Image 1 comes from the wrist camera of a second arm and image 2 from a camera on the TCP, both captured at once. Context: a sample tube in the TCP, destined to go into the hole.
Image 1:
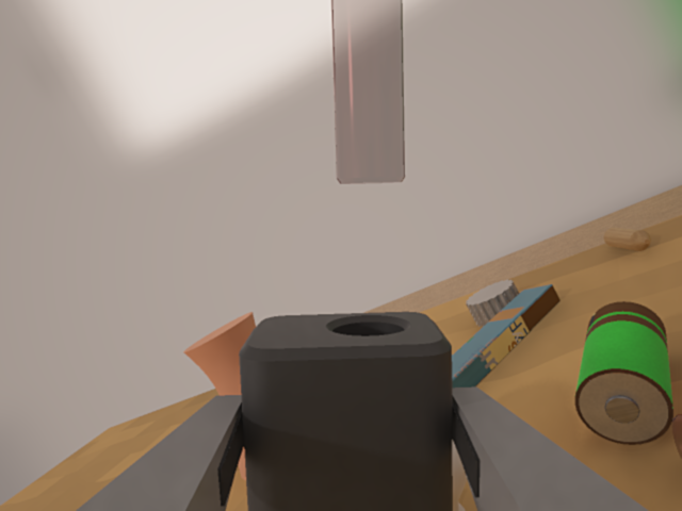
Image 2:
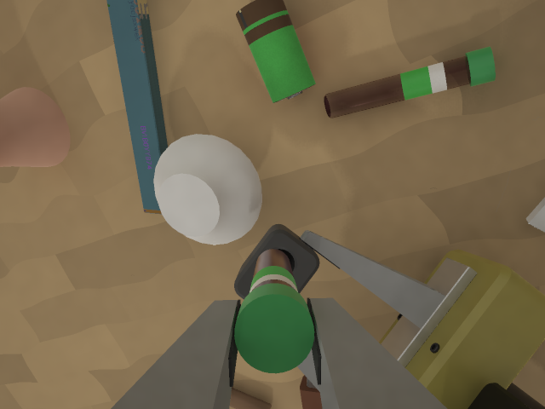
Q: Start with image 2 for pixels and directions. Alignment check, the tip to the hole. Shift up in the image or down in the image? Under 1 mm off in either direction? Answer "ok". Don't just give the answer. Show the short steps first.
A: Tip at (273, 265), hole at (279, 264)
Gap along the axis ≈ 28.0 mm
Pushed straight in, it lands at (273, 255)
Its miss has a component of 8.9 px up in the image
Scale that way ≈ 2.11 px/mm
Offset = 8.9 / 2.11 = 4.2 mm
So: down

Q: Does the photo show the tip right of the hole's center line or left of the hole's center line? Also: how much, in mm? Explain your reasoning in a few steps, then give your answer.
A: Tip at (273, 265), hole at (279, 264)
Gap along the axis ≈ 28.0 mm
Pushed straight in, it lands at (273, 255)
Its miss has a component of 6.6 px left
Scale that way ≈ 2.12 px/mm
Offset = 6.6 / 2.12 = 3.1 mm
So: 3.1 mm left
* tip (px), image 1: (370, 183)
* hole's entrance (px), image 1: (368, 324)
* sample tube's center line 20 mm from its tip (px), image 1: (368, 80)
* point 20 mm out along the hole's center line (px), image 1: (365, 224)
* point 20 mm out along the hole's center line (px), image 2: (280, 272)
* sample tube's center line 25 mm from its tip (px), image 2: (273, 277)
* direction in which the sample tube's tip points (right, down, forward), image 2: [-0.01, -0.03, 1.00]
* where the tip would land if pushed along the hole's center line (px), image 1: (374, 318)
